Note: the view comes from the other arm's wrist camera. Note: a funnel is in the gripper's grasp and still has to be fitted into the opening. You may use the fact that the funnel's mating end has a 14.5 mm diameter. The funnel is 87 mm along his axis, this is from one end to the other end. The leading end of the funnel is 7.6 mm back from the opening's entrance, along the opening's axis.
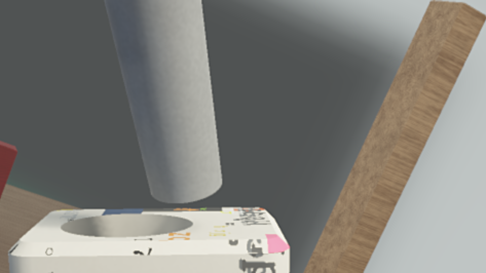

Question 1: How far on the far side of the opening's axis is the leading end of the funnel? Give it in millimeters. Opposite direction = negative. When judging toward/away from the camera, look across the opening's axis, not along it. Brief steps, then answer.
Tip at [186, 186], opening at [127, 224]
Gap along the axis ≈ 7.6 mm
Pushed straight in, it lands at [187, 232]
Its miss has a component of 9.2 px toward the camera
Scale that way ≈ 1.08 px/mm
Offset = 9.2 / 1.08 = 8.5 mm
So: -8.5
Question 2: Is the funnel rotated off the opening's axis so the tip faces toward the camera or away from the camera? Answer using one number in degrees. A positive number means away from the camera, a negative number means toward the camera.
18
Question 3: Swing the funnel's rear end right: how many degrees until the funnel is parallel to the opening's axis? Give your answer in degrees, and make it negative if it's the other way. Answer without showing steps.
9
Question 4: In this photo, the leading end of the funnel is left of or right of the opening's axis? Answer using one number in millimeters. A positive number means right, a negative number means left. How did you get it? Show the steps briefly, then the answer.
Tip at [186, 186], opening at [127, 224]
Gap along the axis ≈ 7.6 mm
Pushed straight in, it lands at [187, 232]
Its miss has a component of 59.6 px right
Scale that way ≈ 5.97 px/mm
Offset = 59.6 / 5.97 = 10.0 mm
So: 10.0
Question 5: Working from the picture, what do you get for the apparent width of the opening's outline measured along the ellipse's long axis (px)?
132 px
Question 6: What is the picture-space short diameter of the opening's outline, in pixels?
23 px
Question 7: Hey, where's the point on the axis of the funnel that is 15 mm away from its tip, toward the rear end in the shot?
[170, 97]
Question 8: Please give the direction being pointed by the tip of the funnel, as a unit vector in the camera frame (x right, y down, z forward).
[0.14, 0.84, 0.52]
